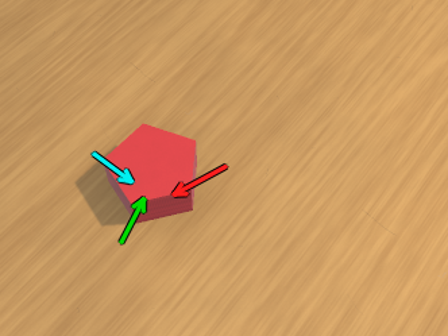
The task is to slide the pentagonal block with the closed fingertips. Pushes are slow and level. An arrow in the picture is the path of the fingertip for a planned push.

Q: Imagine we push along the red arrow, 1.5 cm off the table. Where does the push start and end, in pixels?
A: From [225, 166] to [174, 194]

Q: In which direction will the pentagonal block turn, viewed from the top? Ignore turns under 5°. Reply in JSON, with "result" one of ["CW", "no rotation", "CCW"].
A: {"result": "CW"}
